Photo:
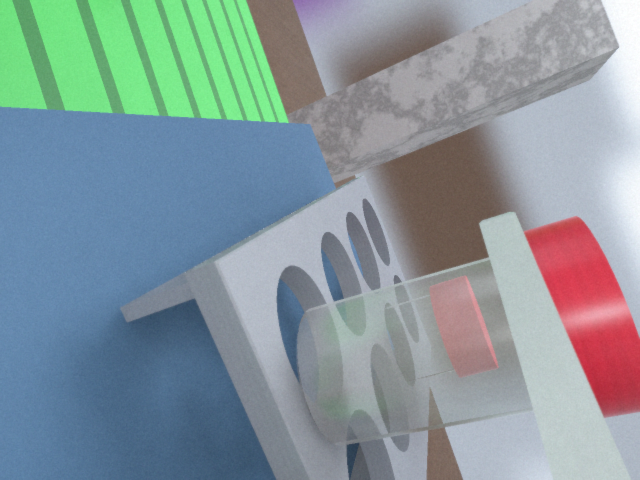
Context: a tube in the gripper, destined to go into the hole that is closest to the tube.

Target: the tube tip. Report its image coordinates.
[324, 374]
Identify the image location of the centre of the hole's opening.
[313, 334]
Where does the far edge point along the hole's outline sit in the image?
[336, 330]
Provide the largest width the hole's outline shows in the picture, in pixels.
149 px
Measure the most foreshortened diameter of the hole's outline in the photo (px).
54 px
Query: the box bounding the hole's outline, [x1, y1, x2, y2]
[276, 265, 343, 409]
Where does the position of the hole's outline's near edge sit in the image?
[282, 339]
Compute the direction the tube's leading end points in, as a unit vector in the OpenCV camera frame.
[-0.90, 0.30, 0.32]
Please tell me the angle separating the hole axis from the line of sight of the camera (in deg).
68 deg
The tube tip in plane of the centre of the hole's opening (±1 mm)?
yes
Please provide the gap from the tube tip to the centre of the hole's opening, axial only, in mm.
1 mm
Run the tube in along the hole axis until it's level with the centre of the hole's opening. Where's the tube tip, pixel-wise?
[322, 375]
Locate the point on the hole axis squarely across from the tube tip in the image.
[315, 333]
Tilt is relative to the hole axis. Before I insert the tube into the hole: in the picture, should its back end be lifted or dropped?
Lifted
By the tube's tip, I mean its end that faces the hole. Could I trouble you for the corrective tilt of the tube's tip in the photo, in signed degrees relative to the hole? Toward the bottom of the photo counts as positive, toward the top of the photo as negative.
+2°
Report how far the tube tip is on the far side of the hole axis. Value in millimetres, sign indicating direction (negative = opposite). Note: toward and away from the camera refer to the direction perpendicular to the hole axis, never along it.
-1
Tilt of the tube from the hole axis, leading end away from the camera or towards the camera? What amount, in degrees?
away, 1 deg
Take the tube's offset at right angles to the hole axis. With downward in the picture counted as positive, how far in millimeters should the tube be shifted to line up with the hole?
-9 mm
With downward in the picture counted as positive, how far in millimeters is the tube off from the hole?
+9 mm
